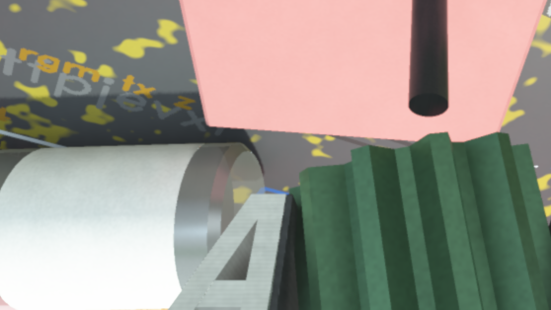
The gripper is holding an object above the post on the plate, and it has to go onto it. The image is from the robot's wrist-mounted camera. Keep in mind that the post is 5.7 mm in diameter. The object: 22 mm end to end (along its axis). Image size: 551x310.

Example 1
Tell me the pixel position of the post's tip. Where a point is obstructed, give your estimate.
(428, 105)

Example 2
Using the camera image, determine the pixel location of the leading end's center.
(411, 172)

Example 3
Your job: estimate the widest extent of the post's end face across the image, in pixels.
41 px

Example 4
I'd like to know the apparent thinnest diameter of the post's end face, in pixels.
24 px

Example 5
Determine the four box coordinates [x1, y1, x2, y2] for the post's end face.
[408, 93, 448, 117]

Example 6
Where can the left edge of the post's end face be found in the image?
(408, 104)

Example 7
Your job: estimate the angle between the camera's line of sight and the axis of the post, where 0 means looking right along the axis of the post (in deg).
54°

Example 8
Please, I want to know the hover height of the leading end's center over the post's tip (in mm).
10.1 mm

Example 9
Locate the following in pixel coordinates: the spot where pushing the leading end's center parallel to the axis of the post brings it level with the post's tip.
(413, 108)

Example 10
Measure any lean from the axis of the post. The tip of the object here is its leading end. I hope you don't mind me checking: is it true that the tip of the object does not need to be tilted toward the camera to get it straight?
Yes

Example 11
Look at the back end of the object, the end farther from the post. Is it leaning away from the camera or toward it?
Away

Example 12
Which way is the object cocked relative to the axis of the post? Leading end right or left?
Left

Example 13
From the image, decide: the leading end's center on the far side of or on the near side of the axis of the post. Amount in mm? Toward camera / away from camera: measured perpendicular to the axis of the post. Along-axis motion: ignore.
Far side, 0.8 mm

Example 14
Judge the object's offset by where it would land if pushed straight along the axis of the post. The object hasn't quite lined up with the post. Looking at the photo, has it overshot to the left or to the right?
It has overshot to the left.

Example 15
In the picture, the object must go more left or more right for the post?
More right
